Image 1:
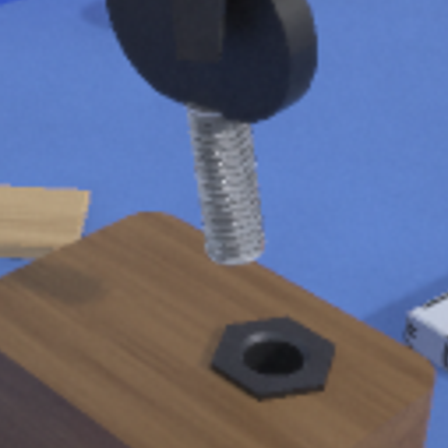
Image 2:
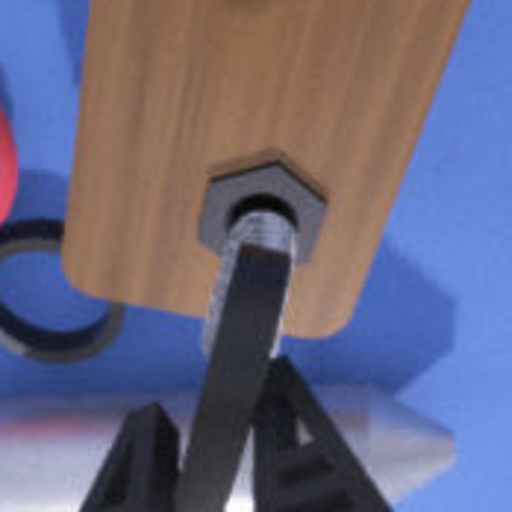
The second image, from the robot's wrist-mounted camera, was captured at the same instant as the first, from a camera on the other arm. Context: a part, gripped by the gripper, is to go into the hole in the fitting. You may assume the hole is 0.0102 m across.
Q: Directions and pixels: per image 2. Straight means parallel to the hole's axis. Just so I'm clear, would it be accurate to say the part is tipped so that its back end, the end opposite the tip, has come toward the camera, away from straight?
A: Yes

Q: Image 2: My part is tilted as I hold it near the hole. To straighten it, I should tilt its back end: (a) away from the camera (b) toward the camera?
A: a

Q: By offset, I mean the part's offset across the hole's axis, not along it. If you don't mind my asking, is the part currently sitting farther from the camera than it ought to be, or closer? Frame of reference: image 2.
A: closer

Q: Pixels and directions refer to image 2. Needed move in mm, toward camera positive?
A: -9 mm

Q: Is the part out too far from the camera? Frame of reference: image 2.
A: No

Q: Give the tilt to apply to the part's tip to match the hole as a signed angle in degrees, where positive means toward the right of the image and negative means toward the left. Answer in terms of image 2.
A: -4°
